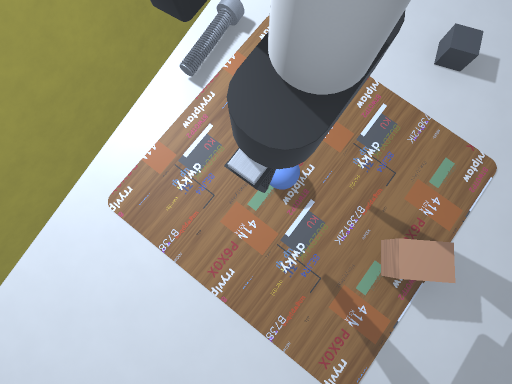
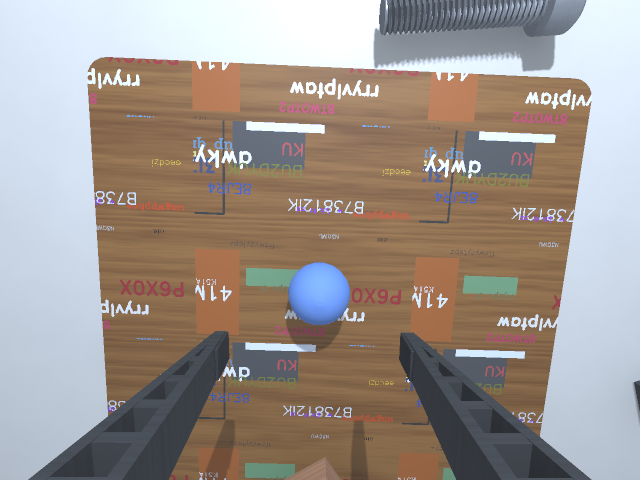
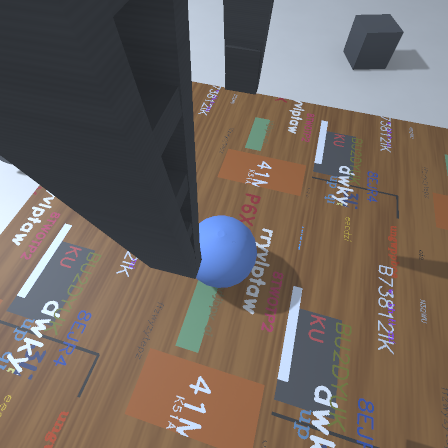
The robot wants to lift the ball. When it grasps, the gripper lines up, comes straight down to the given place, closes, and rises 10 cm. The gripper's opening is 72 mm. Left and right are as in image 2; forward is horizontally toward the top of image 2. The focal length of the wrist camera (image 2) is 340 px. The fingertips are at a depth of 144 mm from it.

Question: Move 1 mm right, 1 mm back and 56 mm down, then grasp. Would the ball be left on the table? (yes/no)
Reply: yes

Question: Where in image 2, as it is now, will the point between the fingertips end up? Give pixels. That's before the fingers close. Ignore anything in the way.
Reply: (316, 302)

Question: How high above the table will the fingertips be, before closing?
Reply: 38 mm

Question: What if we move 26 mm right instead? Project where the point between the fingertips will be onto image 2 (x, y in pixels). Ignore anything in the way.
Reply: (376, 346)

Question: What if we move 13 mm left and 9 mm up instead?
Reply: (280, 355)

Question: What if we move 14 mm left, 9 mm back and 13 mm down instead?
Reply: (283, 351)

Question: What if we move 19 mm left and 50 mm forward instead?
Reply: (266, 227)

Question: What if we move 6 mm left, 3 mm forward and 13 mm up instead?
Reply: (297, 354)

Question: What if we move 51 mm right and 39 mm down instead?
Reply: (409, 311)

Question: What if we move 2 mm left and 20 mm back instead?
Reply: (309, 389)

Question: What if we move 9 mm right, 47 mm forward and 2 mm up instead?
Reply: (336, 235)
